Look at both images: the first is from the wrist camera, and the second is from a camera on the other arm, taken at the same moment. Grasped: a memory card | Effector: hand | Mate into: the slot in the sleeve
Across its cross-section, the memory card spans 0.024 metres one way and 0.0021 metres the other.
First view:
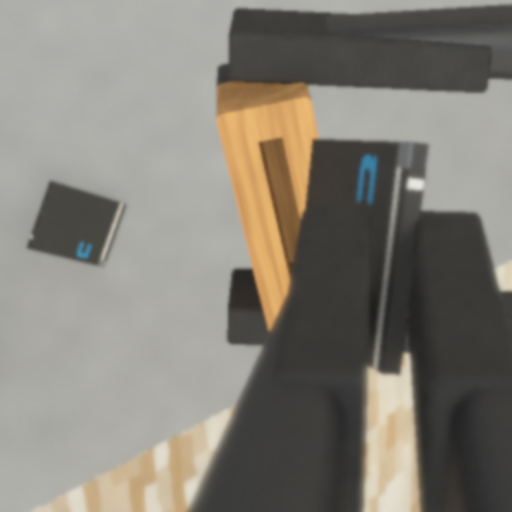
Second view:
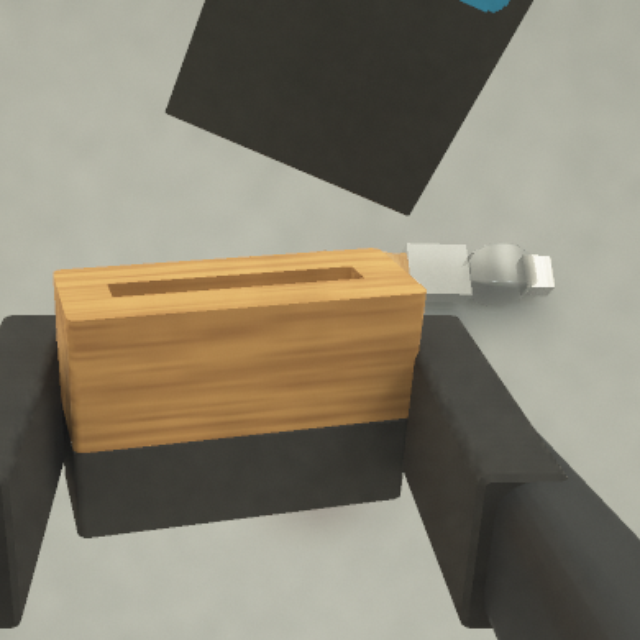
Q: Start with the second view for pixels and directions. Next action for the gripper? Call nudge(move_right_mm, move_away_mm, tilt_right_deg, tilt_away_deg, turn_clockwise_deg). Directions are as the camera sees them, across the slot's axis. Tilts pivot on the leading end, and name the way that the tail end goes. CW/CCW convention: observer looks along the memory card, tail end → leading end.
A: nudge(-4.4, 1.6, -20, 13, -21)

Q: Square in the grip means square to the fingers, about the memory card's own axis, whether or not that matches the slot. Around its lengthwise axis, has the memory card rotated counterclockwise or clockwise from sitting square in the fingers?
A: clockwise
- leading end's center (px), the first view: [309, 231]
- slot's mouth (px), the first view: [288, 222]
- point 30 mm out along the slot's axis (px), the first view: [302, 327]
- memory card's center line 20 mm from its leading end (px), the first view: [364, 248]
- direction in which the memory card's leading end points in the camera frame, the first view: [-0.35, -0.17, 0.92]
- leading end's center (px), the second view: [288, 161]
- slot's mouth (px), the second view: [237, 281]
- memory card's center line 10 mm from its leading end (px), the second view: [335, 61]
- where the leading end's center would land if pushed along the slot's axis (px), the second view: [281, 288]
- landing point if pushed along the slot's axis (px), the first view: [302, 194]
